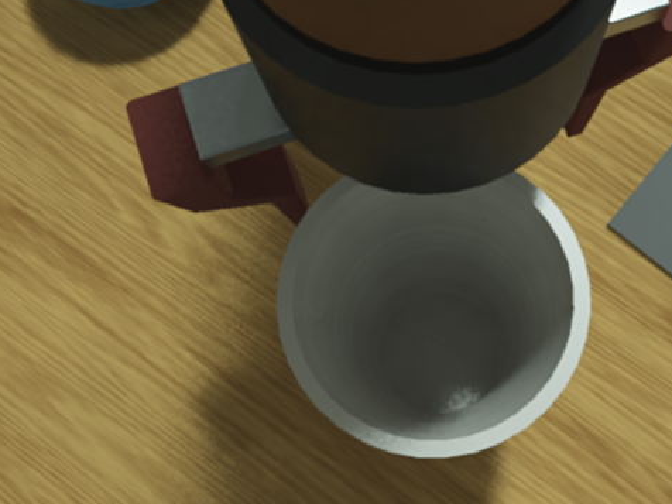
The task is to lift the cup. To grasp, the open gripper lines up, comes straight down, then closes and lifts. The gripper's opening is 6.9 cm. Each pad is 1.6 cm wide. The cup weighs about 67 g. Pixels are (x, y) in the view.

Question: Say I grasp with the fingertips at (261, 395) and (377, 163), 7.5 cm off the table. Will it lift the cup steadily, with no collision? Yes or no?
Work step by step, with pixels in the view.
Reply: Way in: clear.
The fingers overlap it by 3.5 cm from their tips.
They meet a corner or a slope.
That's too steep for friction to hold.
Answer: No
